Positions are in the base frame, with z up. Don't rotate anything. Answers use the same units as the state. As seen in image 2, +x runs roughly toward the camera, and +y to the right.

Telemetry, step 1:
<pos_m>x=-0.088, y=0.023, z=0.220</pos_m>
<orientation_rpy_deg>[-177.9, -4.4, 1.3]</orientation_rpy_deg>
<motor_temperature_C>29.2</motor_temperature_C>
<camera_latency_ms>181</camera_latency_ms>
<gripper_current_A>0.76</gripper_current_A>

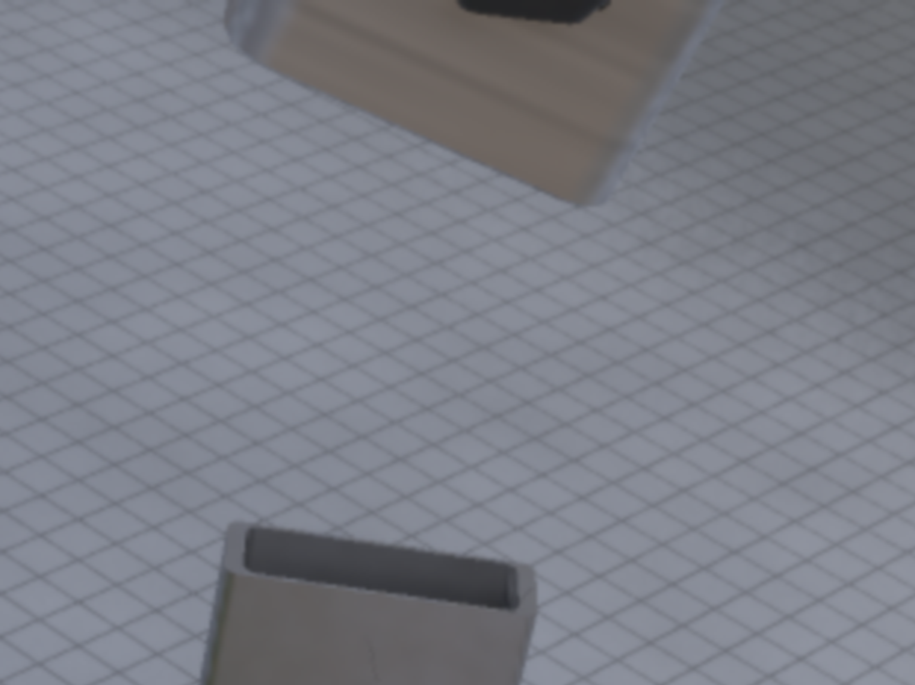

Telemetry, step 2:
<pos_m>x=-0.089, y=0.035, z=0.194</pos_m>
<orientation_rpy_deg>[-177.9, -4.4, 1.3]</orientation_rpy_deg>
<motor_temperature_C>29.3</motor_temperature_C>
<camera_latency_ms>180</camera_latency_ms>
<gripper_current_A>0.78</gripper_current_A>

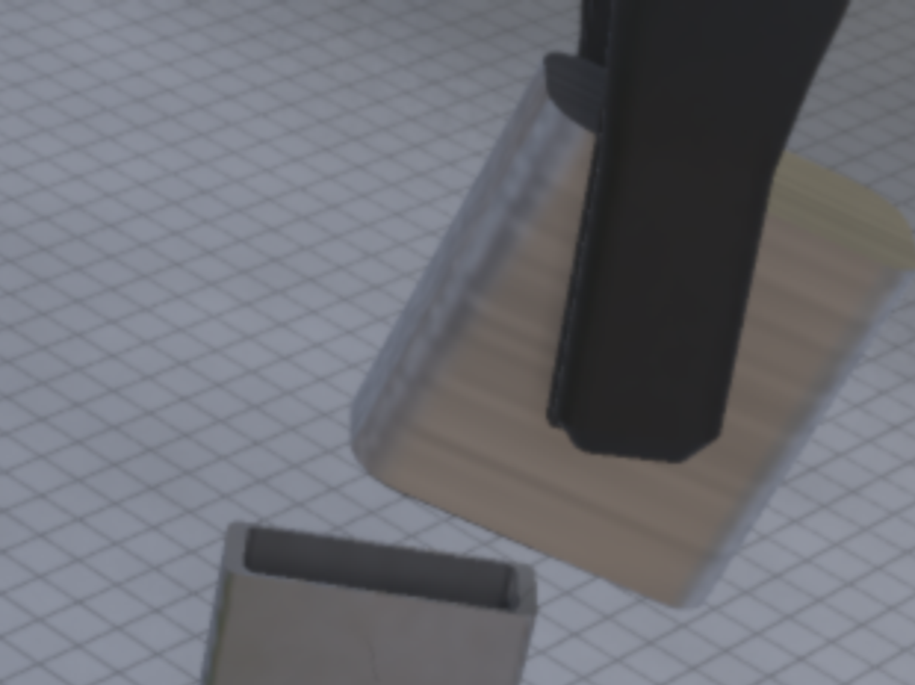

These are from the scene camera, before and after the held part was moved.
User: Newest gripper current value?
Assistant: 0.78 A
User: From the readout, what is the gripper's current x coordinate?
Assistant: -0.089
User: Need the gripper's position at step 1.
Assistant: x=-0.088, y=0.023, z=0.220
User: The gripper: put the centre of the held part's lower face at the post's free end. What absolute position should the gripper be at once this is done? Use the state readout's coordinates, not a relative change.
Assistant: x=-0.088, y=0.027, z=0.188
